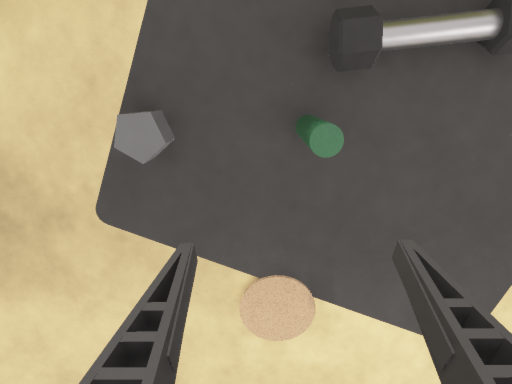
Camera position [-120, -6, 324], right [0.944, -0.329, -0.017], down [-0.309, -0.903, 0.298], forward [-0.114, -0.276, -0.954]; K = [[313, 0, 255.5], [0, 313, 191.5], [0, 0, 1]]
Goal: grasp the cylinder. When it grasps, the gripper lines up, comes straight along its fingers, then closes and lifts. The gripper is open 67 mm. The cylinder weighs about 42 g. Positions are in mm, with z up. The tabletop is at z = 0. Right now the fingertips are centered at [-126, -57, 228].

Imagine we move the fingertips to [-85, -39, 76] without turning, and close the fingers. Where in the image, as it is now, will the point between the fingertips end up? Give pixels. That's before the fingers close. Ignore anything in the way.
[318, 121]

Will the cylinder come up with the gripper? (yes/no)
yes

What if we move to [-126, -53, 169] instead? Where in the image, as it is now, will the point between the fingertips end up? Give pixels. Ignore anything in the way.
[280, 189]

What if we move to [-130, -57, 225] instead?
[282, 248]
